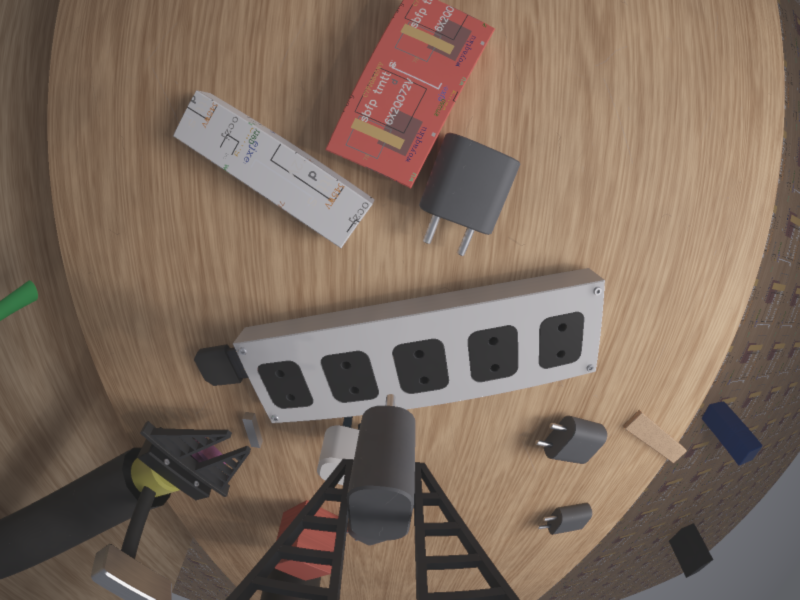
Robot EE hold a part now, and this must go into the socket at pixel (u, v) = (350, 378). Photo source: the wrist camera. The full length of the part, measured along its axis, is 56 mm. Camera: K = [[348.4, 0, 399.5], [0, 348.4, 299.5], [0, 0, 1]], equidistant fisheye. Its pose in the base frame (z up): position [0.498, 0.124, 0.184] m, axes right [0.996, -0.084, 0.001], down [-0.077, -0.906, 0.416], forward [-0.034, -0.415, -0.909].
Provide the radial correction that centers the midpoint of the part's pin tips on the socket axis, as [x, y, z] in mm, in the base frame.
[-26.0, -11.9, 0.0]
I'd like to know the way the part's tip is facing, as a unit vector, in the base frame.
[0.05, 0.00, -1.00]
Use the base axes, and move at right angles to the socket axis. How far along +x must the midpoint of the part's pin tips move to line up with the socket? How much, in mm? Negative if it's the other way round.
-26.0
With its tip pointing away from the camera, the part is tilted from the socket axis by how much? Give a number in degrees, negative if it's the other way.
-1
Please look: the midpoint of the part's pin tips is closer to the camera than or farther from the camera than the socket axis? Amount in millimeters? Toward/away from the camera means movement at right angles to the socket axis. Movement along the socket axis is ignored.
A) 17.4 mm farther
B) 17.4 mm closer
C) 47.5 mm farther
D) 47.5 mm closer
B
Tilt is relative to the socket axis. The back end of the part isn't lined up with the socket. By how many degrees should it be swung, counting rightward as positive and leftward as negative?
+3°
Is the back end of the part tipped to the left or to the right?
left
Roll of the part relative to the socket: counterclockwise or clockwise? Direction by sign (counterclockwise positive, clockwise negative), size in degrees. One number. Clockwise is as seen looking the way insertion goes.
-14
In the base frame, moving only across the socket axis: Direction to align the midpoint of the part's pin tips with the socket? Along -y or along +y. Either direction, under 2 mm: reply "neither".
-y
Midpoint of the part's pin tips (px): (390, 412)
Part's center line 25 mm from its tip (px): (386, 453)
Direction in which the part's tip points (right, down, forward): [0.05, -0.42, 0.91]
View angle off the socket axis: 38°
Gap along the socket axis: 43.8 mm
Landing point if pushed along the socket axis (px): (391, 359)
